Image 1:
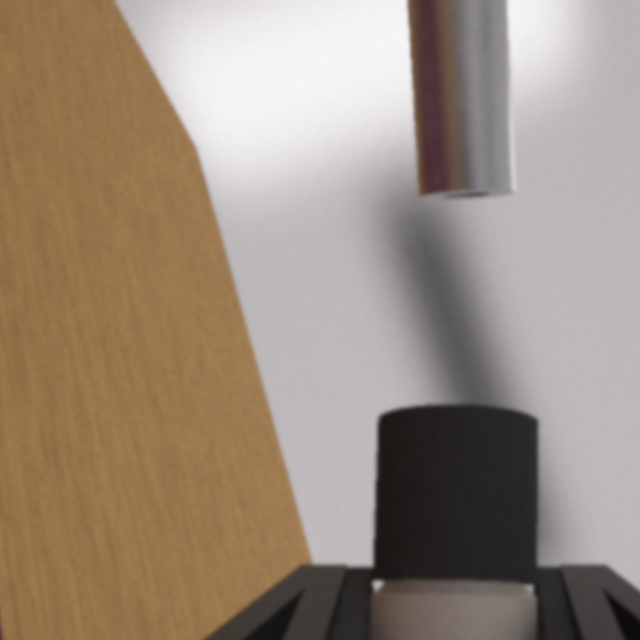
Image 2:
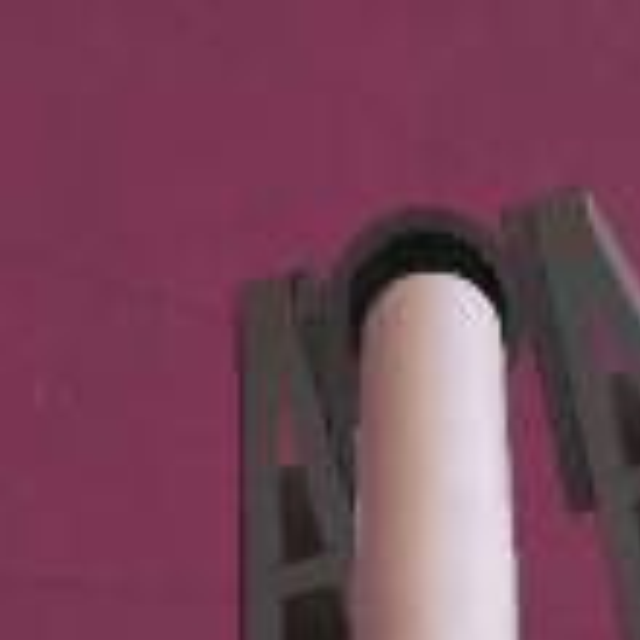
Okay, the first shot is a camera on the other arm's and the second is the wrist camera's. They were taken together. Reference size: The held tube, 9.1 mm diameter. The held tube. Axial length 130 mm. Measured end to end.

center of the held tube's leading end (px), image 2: (431, 343)
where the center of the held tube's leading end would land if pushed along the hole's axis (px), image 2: (434, 338)
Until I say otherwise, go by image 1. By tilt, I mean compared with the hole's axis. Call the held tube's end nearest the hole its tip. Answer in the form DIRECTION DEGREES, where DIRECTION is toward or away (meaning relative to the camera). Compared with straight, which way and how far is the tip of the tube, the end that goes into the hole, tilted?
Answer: away 20
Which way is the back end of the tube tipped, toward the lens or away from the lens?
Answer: Toward the lens
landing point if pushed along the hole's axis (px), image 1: (462, 418)
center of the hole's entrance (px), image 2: (424, 317)
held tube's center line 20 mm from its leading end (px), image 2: (433, 476)
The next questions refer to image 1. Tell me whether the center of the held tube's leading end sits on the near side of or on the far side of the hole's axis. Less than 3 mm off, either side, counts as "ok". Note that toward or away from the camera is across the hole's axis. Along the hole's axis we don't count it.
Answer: ok
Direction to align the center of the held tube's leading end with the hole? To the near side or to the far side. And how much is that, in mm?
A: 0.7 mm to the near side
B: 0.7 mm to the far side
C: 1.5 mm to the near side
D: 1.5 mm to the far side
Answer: D
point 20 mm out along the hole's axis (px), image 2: (420, 319)
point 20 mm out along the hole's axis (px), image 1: (462, 214)
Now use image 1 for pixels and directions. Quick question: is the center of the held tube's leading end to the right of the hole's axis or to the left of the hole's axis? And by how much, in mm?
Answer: 0.4 mm right
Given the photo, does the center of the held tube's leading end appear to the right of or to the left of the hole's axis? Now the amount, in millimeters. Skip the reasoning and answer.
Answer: 0.4 mm right
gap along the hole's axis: 21.2 mm
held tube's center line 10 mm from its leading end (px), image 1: (461, 80)
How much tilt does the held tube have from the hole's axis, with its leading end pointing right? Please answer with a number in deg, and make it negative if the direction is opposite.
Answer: 5
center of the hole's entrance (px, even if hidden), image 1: (458, 421)
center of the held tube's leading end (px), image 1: (467, 195)
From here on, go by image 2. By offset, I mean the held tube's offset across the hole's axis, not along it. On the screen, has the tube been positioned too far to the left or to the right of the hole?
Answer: It has been positioned too far to the right.
